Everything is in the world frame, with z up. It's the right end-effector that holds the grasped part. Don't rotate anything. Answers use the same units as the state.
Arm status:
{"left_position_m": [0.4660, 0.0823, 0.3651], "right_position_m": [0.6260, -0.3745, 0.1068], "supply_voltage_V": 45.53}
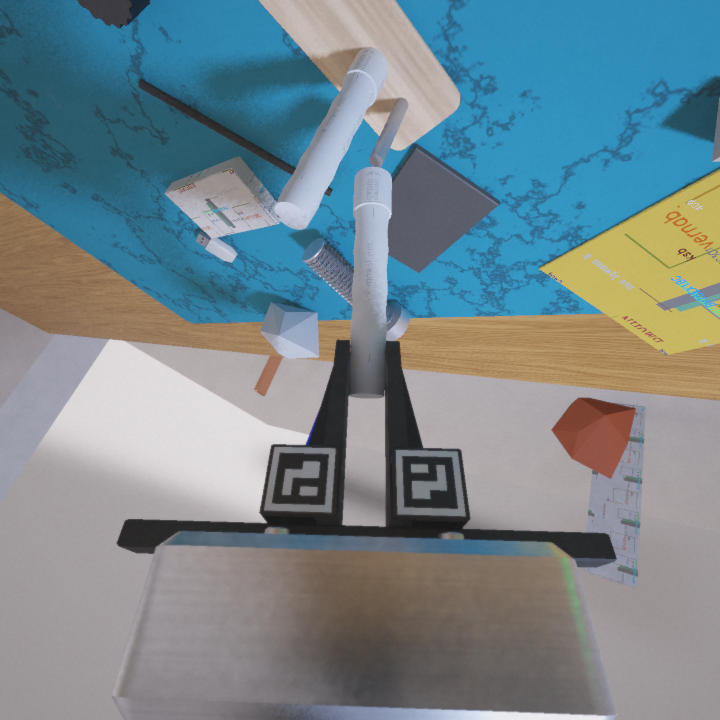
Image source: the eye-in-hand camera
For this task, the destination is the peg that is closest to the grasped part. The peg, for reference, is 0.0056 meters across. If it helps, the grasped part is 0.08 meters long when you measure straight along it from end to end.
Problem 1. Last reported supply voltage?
45.53 V
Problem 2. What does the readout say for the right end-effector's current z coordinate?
0.1068
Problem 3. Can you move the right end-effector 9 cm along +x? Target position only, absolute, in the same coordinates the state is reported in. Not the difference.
[0.7160, -0.3745, 0.1068]
